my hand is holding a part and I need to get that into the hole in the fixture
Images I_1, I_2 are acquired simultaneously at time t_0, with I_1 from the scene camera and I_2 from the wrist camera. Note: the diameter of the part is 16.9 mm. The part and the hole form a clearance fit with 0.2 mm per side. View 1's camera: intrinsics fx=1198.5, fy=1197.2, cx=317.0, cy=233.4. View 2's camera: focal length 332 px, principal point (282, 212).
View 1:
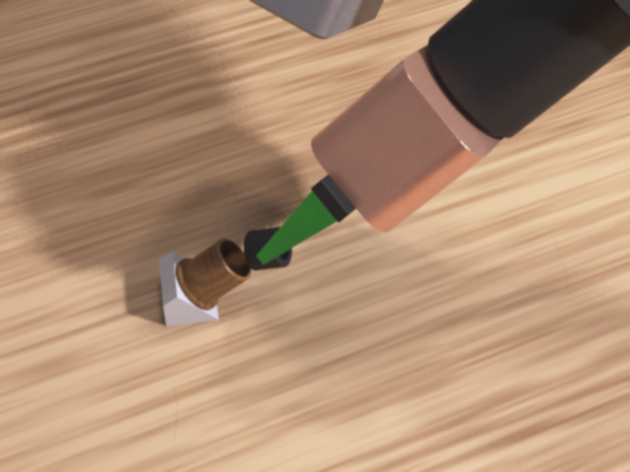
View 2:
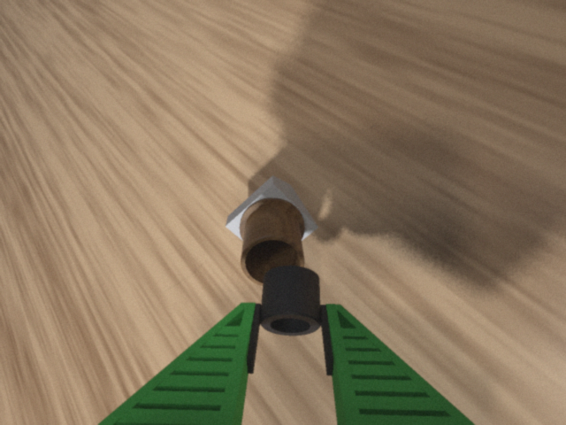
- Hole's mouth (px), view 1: (235, 258)
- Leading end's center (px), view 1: (253, 250)
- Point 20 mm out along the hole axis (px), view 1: (271, 234)
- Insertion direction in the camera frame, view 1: [-0.76, 0.50, 0.41]
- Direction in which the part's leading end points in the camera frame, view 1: [-0.90, 0.12, 0.42]
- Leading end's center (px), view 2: (291, 279)
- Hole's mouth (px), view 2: (272, 263)
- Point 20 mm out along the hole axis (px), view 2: (273, 309)
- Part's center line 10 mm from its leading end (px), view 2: (290, 311)
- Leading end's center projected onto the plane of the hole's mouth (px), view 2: (290, 266)
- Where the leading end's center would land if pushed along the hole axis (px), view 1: (242, 258)
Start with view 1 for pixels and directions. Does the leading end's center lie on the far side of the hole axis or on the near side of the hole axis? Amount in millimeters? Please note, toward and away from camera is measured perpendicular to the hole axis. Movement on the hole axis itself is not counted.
Far side, 5.6 mm
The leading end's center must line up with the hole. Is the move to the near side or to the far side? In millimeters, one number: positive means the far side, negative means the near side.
-5.6
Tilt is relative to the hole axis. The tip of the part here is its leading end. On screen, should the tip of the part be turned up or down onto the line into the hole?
down
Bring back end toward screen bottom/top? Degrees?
Toward screen top, 23°
